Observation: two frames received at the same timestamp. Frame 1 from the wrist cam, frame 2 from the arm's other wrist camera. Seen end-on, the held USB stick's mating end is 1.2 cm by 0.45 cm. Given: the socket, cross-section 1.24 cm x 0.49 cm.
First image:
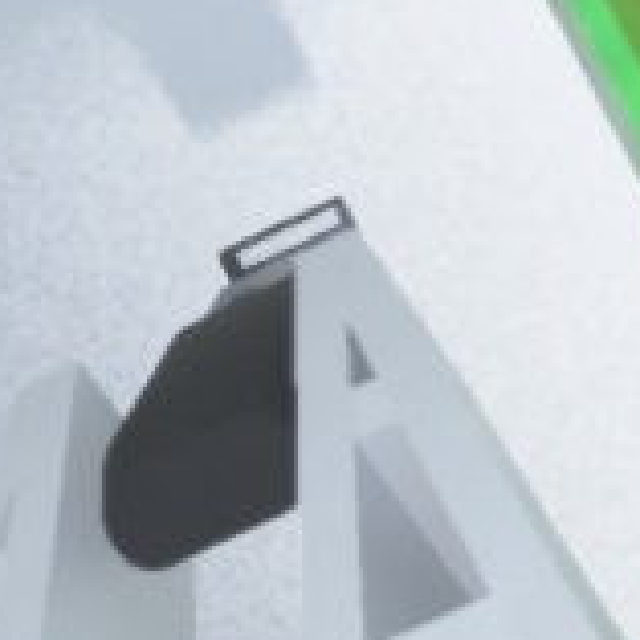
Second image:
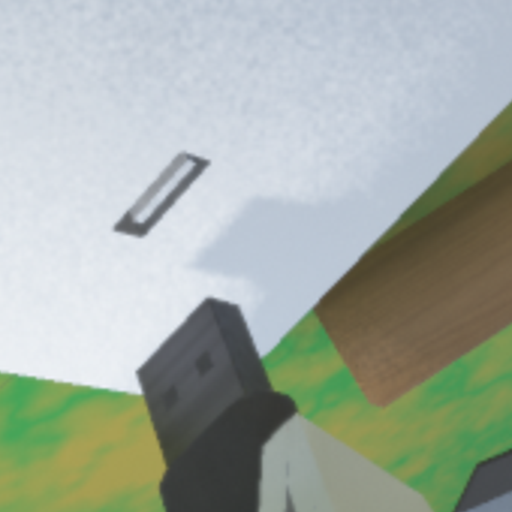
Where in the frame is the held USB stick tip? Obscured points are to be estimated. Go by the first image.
(299, 283)

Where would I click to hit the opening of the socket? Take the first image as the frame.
(291, 250)

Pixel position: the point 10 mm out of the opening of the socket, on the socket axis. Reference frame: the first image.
(264, 284)

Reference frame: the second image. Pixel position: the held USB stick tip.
(186, 337)

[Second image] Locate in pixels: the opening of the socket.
(161, 195)

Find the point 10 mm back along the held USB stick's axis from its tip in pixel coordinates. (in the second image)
(217, 423)

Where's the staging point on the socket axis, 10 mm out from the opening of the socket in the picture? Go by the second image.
(195, 267)

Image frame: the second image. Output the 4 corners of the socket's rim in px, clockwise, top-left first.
(180, 150), (212, 161), (142, 238), (110, 230)

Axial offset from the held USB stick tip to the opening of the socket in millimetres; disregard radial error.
15.2 mm

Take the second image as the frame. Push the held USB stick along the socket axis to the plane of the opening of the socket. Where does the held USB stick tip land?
(135, 222)

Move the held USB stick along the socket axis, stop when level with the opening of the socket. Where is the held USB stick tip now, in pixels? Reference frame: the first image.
(337, 232)

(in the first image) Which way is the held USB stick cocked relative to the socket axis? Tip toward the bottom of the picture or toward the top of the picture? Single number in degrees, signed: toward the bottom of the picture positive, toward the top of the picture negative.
-3

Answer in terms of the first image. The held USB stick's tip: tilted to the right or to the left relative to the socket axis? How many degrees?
Left, 3°

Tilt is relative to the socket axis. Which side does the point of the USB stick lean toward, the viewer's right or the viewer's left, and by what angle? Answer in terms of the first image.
The viewer's left, 3°

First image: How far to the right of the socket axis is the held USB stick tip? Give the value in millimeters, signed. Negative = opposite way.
+4.0

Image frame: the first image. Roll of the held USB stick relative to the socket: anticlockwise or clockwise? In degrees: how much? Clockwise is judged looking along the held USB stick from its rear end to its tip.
Anticlockwise, 1°

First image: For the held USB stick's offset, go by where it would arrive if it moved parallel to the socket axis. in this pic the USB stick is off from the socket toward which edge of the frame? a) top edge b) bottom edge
a

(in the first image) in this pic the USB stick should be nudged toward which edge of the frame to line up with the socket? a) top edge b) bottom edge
b

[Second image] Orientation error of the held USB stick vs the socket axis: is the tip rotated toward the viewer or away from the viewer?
Away
